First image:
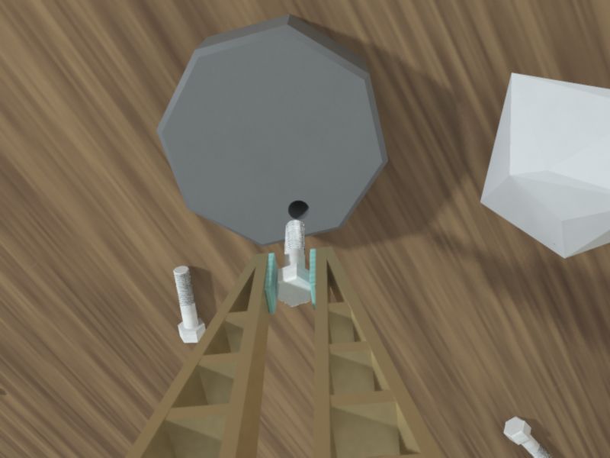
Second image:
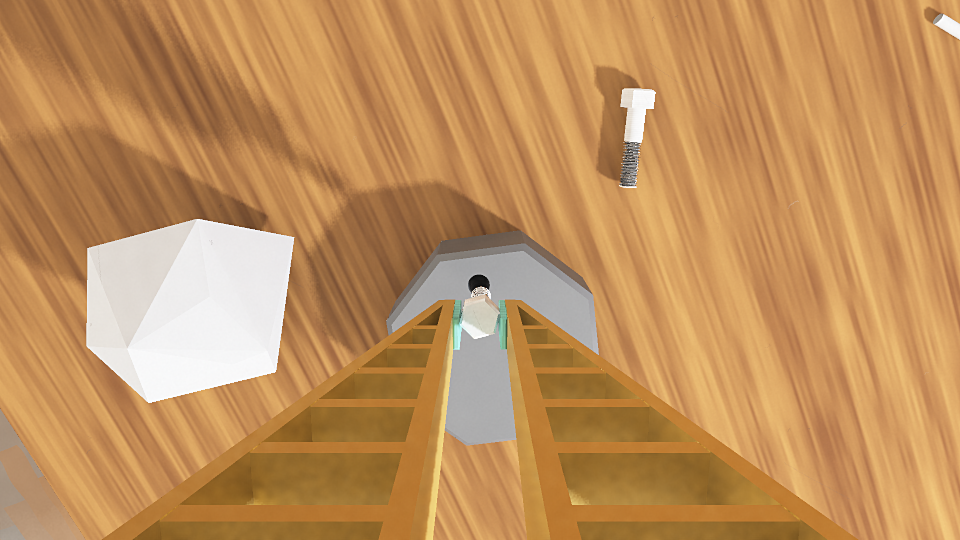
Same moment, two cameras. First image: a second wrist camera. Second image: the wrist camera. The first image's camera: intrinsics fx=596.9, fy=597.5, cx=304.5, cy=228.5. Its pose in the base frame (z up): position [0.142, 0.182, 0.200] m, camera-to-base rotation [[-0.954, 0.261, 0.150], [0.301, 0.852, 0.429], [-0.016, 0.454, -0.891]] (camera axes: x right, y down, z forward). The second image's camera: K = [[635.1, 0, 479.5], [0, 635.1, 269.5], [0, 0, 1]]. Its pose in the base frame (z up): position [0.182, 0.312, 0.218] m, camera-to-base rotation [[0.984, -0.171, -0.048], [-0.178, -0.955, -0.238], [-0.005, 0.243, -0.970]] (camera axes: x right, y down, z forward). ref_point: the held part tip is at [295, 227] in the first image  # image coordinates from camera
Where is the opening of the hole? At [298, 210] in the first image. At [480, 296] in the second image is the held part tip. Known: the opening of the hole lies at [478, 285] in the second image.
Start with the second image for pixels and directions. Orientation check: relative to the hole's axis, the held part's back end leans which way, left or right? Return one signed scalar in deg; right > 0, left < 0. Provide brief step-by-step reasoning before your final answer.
Leading end at [480, 296]
30 mm back along its center line: [479, 317]
If it were straight, that would be at [480, 329]
The difference has a component of 0.8 px left
At about 3.98 px/mm, that's 0.8 / 3.98 = 0.2 mm
Its back end leans asin(0.2 / 30) = 0° that way
Answer: 0

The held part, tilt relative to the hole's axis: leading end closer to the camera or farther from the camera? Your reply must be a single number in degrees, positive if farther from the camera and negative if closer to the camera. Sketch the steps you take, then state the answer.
Leading end at [480, 296]
30 mm back along its center line: [479, 317]
If it were straight, that would be at [480, 329]
The difference has a component of 11.8 px closer to the camera
At about 3.78 px/mm, that's 11.8 / 3.78 = 3.1 mm
Its back end leans asin(3.1 / 30) = 6° that way, so its leading end points farther from the camera
Answer: 6
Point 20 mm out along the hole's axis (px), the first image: [296, 238]
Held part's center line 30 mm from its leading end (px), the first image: [294, 289]
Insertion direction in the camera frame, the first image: [0.02, -0.45, 0.89]
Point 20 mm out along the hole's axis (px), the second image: [478, 303]
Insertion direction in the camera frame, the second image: [0.00, -0.24, 0.97]
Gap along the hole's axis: 12.5 mm
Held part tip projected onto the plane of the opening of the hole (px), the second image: [481, 285]
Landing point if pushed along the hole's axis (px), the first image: [296, 210]

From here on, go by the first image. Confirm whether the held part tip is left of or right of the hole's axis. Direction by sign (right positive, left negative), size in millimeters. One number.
-0.7

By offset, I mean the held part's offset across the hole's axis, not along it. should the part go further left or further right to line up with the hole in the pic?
further right
